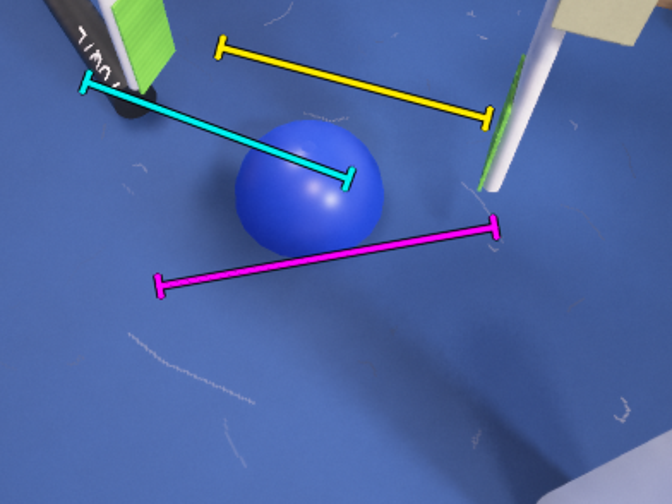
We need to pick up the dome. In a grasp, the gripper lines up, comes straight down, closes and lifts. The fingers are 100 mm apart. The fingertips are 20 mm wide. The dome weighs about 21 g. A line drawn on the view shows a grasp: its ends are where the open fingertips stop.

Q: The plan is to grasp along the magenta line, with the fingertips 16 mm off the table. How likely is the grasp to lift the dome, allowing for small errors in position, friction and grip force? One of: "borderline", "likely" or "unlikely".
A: unlikely
